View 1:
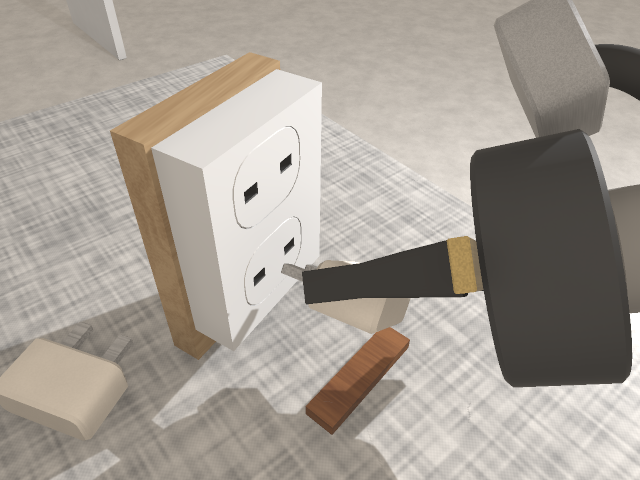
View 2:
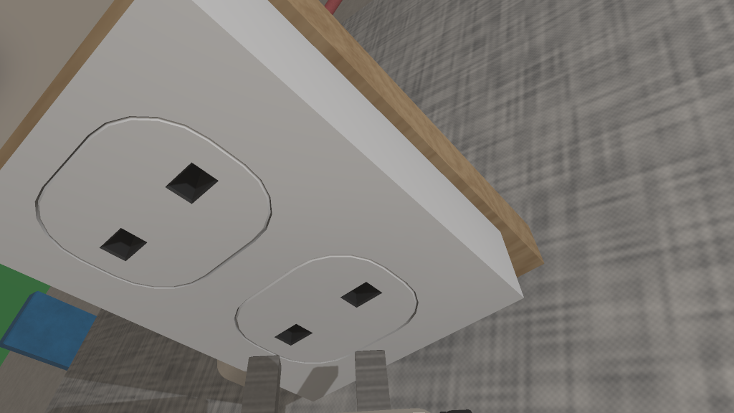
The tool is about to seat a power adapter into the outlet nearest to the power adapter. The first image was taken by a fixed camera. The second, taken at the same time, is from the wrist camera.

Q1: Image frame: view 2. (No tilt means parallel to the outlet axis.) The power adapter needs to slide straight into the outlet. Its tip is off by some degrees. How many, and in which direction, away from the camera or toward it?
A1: 3.3 degrees, away from the camera.
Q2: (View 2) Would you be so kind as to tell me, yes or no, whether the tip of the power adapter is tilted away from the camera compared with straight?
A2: Yes
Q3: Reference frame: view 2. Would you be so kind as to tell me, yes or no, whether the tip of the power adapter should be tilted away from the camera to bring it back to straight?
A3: No
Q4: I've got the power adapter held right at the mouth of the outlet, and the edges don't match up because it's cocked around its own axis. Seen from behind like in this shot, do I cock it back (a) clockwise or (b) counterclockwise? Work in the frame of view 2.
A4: b
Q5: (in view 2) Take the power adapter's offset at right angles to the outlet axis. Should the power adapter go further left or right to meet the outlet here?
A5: right
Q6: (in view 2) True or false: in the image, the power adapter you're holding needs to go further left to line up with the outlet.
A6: False
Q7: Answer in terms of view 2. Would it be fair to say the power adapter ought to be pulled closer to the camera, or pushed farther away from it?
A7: pushed
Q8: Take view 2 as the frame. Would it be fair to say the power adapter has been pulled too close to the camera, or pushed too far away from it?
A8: pulled
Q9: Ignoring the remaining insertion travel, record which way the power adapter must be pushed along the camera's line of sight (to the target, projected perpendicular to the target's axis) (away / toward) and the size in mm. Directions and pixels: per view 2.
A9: Away, 1.4 mm
